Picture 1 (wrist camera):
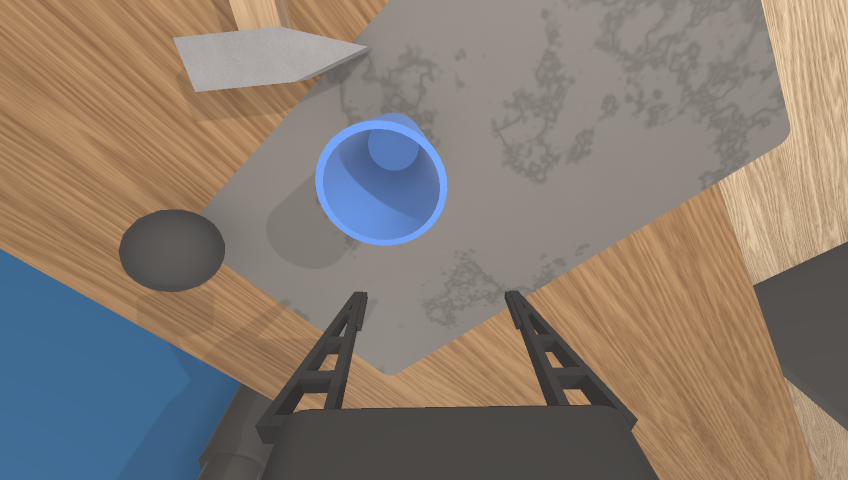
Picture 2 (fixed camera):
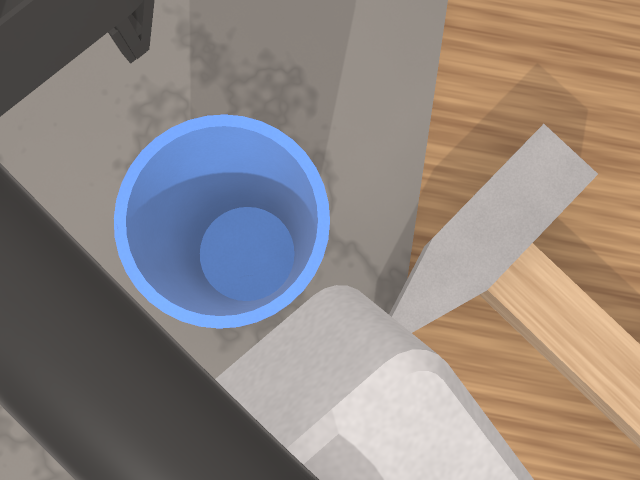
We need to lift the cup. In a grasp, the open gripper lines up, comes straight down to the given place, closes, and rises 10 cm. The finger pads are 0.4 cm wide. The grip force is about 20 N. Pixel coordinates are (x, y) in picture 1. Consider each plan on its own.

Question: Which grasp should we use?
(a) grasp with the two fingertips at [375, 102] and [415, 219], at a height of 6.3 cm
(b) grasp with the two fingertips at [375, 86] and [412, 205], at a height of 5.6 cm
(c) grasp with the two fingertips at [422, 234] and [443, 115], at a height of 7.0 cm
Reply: (a)

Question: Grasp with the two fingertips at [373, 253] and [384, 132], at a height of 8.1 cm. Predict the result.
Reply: A finger hits the cup on the way in.

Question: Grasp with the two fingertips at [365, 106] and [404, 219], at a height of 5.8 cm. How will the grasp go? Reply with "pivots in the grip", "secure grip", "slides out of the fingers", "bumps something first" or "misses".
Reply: secure grip

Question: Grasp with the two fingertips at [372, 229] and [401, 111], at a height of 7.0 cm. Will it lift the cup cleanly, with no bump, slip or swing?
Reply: Yes.

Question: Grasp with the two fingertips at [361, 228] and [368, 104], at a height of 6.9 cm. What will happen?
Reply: It's held firmly, and lifts cleanly.

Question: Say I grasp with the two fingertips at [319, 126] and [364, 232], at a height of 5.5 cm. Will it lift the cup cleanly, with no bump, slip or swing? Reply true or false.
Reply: false
